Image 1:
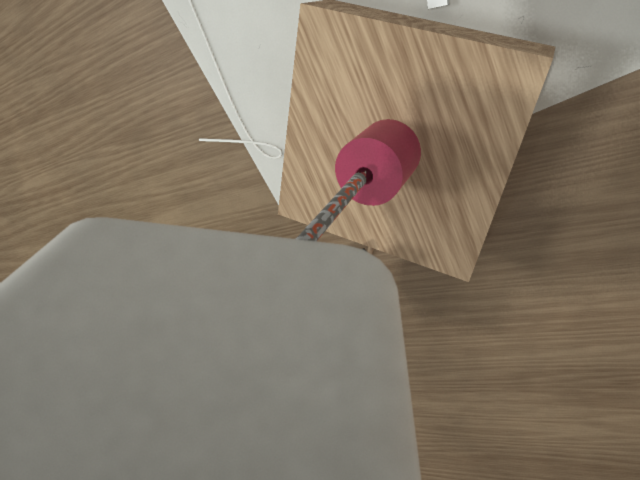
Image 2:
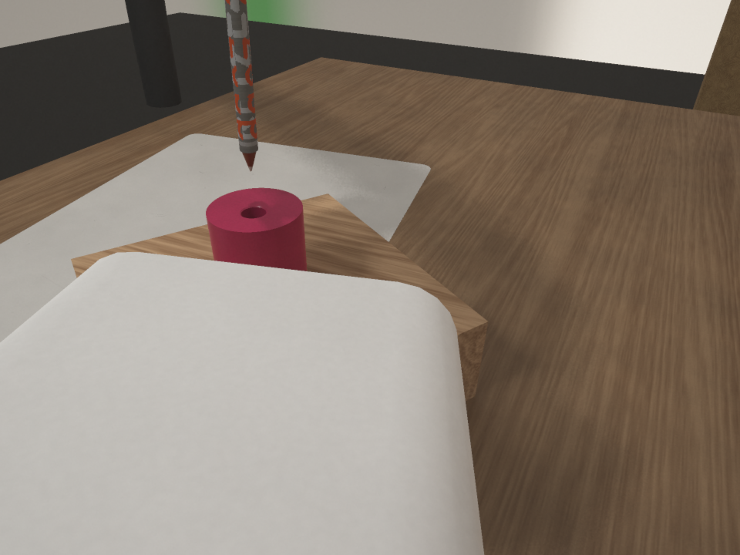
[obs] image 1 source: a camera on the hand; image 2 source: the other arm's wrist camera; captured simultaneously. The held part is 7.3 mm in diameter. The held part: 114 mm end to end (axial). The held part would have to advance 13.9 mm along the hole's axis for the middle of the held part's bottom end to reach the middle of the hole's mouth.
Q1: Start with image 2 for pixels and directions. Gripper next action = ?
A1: Tilt the held part's rear end 3° to the far side, pivoting on its leading end. Shift the held part 10 mm to the near side. Then guide it straight in.
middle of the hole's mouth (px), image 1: (364, 176)
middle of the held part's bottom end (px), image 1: (365, 172)
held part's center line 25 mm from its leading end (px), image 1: (348, 191)
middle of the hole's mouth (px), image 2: (253, 211)
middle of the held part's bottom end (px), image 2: (250, 171)
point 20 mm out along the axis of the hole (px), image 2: (247, 166)
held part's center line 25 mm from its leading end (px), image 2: (245, 111)
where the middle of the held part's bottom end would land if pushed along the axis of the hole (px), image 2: (254, 201)
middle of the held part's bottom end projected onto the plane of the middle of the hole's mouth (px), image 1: (373, 163)
